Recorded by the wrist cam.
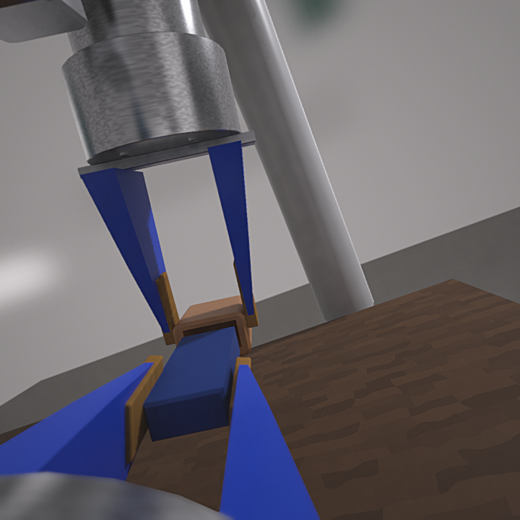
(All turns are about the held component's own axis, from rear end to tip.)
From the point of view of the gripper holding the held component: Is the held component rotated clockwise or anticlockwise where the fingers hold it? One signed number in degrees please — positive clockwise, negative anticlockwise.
-14
